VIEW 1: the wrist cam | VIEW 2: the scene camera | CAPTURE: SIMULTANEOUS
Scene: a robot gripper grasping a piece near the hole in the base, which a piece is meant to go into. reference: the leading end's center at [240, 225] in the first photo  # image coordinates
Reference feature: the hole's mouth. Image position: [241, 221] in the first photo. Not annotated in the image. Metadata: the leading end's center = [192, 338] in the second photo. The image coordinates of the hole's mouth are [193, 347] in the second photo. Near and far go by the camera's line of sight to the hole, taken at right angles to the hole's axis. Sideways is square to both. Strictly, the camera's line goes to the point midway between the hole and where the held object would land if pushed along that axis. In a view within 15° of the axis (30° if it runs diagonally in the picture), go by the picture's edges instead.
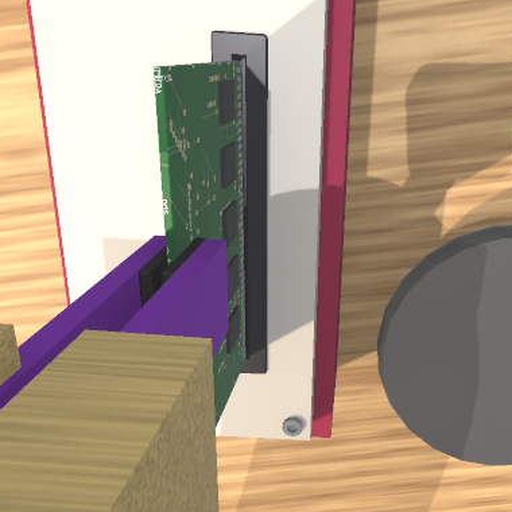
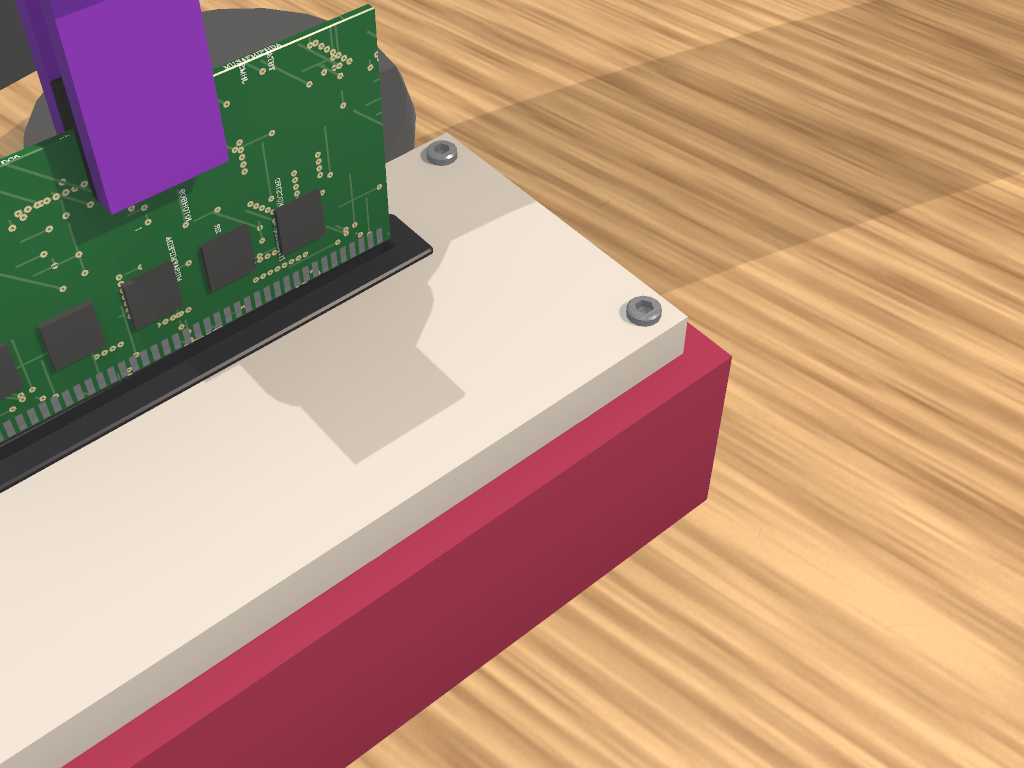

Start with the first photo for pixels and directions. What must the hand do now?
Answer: It's lined up and straight, so push it straight in.
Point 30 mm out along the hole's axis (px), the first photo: [212, 261]
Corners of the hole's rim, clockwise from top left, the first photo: [233, 59], [244, 60], [248, 355], [238, 355]
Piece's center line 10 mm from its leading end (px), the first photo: [230, 237]
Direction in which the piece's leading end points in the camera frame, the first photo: [0.03, -0.35, 0.93]
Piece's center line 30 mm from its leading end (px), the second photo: [159, 206]
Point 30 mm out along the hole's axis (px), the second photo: [154, 214]
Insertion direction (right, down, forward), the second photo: [0.01, 0.66, 0.75]
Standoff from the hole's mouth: 1.8 mm
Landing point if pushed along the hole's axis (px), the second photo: [195, 346]
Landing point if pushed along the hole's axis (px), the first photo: [242, 223]
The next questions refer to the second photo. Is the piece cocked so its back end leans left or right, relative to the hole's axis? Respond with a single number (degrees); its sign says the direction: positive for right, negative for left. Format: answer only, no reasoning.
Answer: 1
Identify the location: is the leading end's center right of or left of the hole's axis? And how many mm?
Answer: Right, 0.3 mm
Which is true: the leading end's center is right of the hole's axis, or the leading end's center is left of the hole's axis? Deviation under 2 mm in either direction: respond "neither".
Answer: neither
